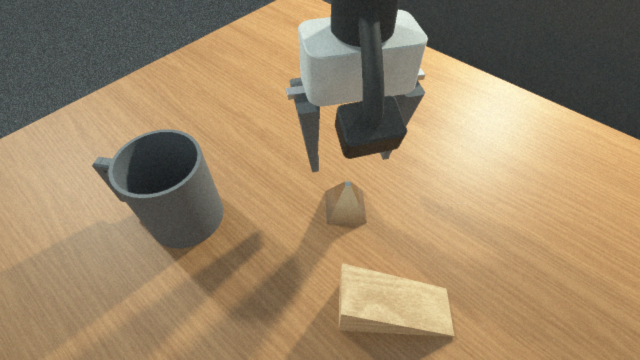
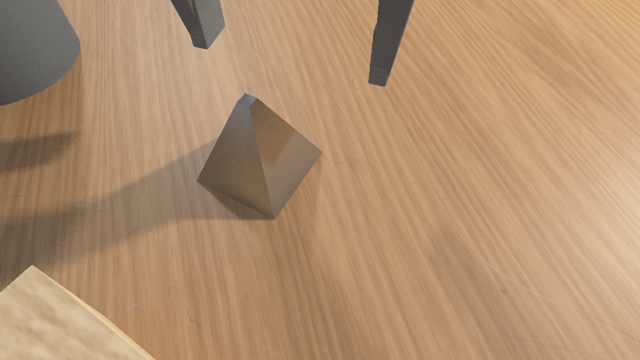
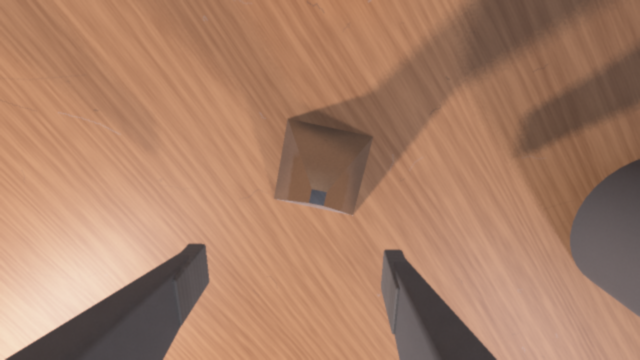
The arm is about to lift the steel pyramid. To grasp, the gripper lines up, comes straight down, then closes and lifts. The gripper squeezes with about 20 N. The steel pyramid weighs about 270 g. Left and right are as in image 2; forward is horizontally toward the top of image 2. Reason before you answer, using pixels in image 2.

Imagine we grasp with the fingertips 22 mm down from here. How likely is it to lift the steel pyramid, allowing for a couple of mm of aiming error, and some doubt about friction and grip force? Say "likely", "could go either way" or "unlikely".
Open fingertips: (226, 75) and (368, 107)
Their height above the table: 27 mm
Way in: clear.
Between the pads: nothing. They close 8 mm to the side of it.
Answer: unlikely
